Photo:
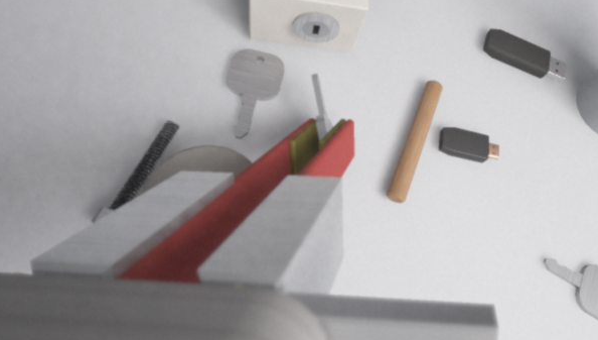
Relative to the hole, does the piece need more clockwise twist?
Yes.
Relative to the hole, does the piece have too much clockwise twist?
No.
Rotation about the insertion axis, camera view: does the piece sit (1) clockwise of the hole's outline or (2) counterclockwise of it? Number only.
2
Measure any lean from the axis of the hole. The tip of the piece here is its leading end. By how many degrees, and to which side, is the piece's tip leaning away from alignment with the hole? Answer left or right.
12 degrees, left
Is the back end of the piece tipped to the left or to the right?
right
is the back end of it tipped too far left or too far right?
right
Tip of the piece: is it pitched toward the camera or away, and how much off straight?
Toward, 5°
